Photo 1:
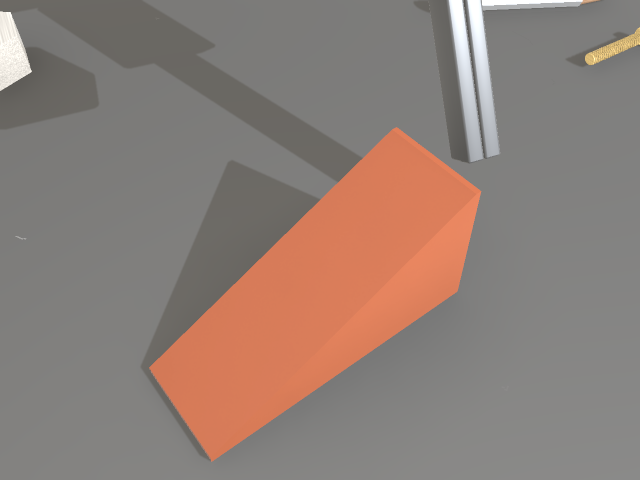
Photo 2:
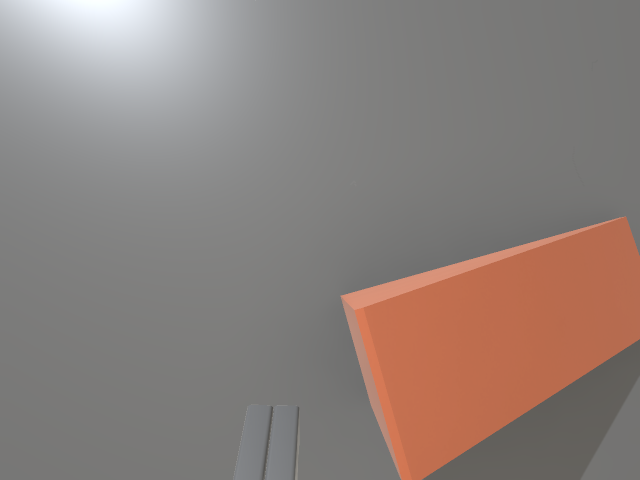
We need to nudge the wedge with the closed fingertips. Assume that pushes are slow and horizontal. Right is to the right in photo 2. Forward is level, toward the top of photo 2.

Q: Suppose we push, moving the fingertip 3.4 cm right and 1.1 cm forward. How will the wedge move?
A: It slides along with almost no turn.

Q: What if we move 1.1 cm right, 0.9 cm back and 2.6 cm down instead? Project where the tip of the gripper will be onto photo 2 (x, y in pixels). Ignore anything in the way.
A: [318, 418]
